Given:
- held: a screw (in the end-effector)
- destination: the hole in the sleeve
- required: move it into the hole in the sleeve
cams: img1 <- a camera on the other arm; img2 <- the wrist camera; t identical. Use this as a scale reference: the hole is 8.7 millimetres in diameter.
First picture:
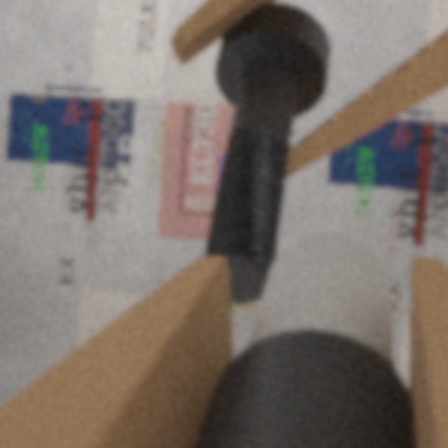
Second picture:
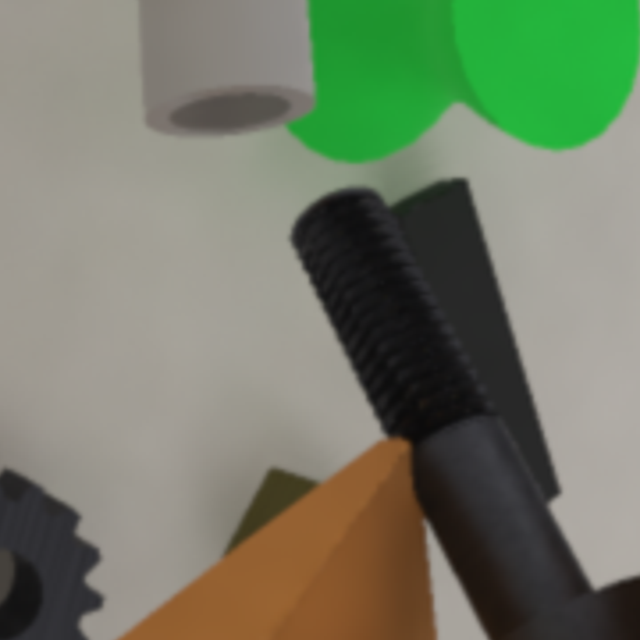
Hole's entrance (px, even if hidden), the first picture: (329, 290)
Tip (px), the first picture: (235, 282)
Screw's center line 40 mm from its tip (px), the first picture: (274, 56)
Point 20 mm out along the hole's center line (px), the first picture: (337, 227)
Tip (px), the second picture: (336, 218)
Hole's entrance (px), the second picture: (229, 112)
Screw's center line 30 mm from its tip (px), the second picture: (514, 564)
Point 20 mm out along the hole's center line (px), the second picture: (259, 397)
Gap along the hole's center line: 0.007 m
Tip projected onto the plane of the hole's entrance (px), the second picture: (327, 130)
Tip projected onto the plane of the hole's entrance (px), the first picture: (225, 308)
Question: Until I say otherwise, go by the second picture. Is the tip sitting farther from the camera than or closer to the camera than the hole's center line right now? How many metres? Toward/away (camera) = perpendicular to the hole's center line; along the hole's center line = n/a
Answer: Farther, 0.008 m
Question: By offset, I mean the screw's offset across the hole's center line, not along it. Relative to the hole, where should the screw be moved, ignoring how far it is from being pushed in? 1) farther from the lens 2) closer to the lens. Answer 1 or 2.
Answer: 2
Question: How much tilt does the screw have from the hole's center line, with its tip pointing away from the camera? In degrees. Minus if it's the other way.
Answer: 24
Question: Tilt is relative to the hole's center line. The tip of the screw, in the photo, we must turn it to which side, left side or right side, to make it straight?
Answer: right
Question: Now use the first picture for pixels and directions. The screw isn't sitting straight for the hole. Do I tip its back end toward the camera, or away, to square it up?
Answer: Away
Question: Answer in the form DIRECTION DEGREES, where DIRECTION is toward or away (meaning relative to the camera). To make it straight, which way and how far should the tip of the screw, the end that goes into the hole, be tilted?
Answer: toward 28
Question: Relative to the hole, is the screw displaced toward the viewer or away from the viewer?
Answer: Away from the viewer
